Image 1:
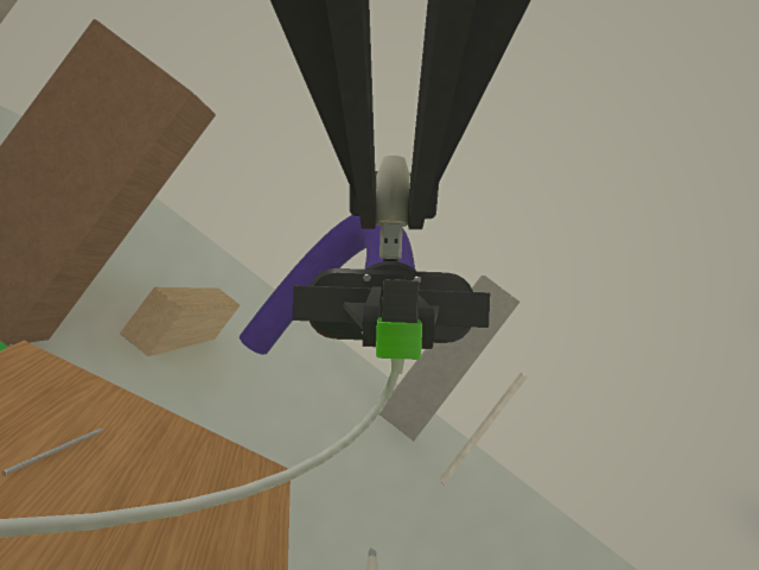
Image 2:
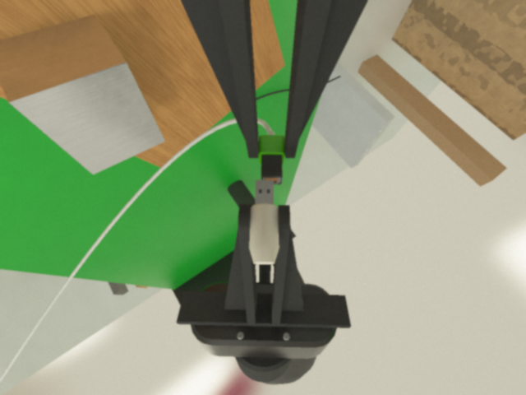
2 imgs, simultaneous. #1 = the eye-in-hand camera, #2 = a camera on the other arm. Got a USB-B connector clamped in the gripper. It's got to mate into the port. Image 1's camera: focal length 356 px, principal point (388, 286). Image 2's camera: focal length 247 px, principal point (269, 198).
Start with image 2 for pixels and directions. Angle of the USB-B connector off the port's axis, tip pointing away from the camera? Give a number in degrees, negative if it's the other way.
2

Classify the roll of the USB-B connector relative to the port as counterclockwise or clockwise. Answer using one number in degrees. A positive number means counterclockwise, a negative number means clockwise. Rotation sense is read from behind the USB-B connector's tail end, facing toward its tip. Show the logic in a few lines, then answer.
Across its tip, its midline runs from (255, 183) to (273, 183)
Matched to the port, that would run from (255, 183) to (273, 183)
So it's rolled about 0°
Answer: 0

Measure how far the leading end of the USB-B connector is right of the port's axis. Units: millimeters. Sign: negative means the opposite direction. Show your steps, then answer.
Tip at (264, 183), port at (271, 180)
Gap along the axis ≈ 7.8 mm
Pushed straight in, it lands at (264, 167)
Its miss has a component of 6.9 px left
Scale that way ≈ 2.0 px/mm
Offset = 6.9 / 2.0 = 3.4 mm
Answer: -3.4

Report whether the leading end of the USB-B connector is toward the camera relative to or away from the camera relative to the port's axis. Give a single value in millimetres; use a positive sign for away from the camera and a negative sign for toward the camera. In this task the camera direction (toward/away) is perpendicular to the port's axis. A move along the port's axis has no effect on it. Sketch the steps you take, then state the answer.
Image 2: tip at (264, 183), port at (271, 180)
Image 1: tip at (390, 257), port at (400, 280)
Let g be the gap along the axis, d the offset away from image 2's camera, and s the offset to the right in image 2
s ≈ -3.5 mm
In image 2 it looks 1.0 mm out along the axis: 0.91 g + 0.41 d + 0.01 s = 1.0
In image 1 it looks 7.9 mm out along the axis: 1.0 g - 0.01 d = 7.9
Solving: g = 7.8 mm, d = -14.7 mm
Answer: -14.7

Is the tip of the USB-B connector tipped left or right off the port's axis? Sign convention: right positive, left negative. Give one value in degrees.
0
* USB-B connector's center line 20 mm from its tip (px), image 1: (392, 202)
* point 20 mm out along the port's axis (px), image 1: (403, 217)
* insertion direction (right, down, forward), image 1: [-0.04, 1.00, 0.03]
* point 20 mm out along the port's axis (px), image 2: (271, 217)
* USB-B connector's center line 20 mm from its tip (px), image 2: (264, 225)
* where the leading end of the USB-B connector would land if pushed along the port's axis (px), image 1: (389, 279)

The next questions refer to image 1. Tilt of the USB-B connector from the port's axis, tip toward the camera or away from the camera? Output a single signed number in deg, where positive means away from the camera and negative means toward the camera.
-2

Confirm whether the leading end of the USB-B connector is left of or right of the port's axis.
left

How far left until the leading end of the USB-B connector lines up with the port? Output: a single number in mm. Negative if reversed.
-3.8
